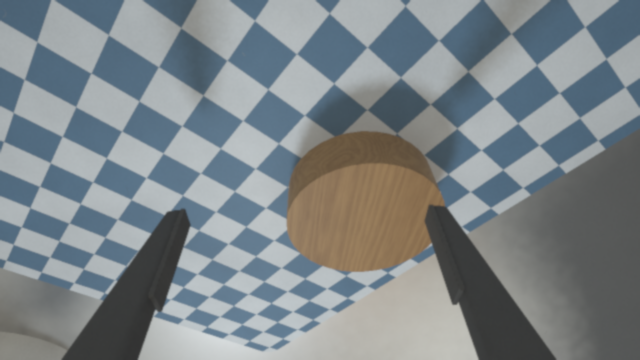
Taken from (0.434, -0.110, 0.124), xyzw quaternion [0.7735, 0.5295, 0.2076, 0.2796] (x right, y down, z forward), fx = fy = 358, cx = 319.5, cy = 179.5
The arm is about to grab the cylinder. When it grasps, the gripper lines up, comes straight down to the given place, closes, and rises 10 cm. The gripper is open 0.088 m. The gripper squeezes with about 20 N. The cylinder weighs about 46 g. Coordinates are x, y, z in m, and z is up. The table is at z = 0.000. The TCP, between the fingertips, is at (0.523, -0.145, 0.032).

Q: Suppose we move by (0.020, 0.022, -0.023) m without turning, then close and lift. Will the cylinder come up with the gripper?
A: Yes.

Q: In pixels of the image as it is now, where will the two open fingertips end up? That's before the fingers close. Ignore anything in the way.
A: (271, 194) and (471, 191)

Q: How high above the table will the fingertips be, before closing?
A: 0.009 m
